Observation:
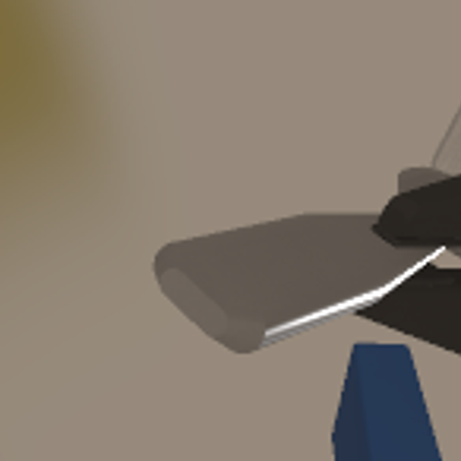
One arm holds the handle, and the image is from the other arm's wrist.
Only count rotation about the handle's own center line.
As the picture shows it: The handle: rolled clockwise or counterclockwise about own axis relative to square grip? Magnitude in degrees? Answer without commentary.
12° clockwise
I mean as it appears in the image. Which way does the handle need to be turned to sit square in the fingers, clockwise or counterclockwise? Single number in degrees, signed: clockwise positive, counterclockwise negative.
-12
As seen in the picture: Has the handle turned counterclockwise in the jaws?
No
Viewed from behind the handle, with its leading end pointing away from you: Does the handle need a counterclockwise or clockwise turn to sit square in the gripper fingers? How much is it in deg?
12° clockwise
